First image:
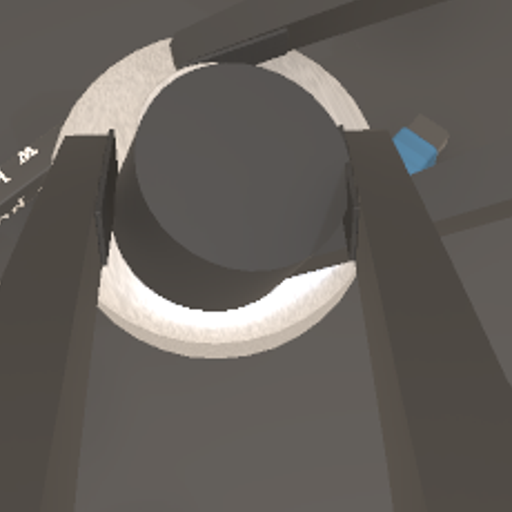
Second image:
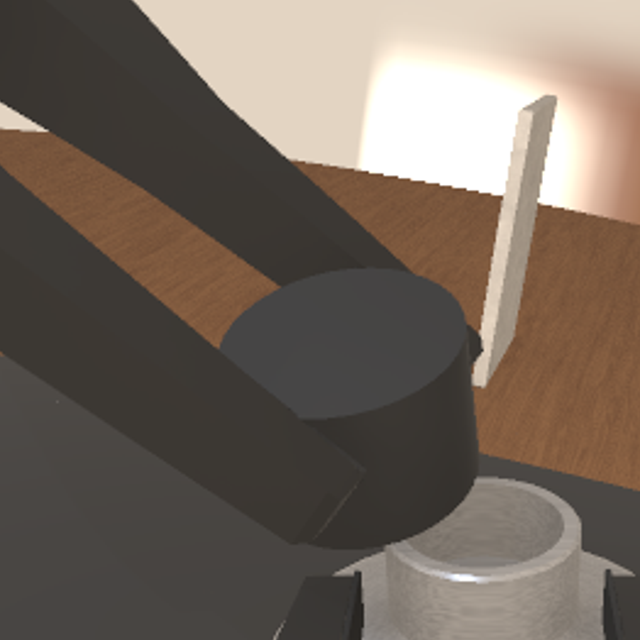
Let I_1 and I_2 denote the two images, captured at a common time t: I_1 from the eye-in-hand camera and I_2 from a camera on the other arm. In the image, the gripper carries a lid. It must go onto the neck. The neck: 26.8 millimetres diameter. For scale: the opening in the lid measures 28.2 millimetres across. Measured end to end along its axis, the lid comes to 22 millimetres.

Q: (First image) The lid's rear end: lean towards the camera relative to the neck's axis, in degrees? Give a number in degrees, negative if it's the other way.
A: 0

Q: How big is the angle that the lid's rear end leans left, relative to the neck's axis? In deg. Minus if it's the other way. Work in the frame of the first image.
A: -16

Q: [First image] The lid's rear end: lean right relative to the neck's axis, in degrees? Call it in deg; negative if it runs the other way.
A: 16

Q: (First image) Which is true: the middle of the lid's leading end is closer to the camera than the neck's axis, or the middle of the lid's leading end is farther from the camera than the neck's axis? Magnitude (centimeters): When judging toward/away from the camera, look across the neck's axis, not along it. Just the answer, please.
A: Closer, 1.7 cm

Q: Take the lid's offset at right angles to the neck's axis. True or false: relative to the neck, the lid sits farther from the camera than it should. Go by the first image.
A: False
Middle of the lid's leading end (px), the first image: (207, 216)
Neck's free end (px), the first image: (211, 130)
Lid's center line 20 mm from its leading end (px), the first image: (241, 169)
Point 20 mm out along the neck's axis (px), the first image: (208, 77)
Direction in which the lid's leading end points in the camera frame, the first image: [-0.29, 0.35, 0.89]
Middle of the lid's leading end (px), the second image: (366, 467)
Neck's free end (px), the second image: (482, 523)
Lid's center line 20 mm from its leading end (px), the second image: (343, 352)
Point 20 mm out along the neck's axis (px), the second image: (482, 387)
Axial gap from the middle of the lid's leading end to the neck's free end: 0.5 cm
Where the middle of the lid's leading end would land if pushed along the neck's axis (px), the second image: (368, 499)
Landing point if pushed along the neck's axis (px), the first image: (208, 227)

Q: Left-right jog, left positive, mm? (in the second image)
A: -16 mm
